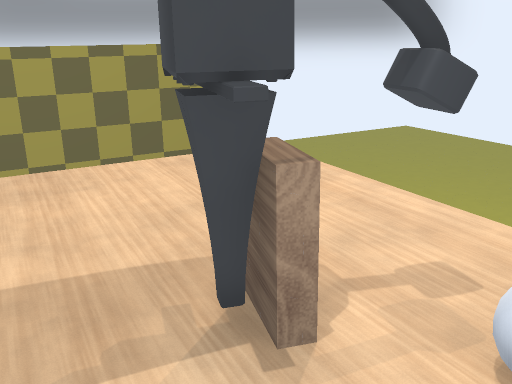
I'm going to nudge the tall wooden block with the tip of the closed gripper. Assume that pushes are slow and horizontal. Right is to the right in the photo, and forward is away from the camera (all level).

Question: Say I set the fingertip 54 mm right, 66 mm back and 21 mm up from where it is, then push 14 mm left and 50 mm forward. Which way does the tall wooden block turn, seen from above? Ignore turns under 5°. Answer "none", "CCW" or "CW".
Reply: none
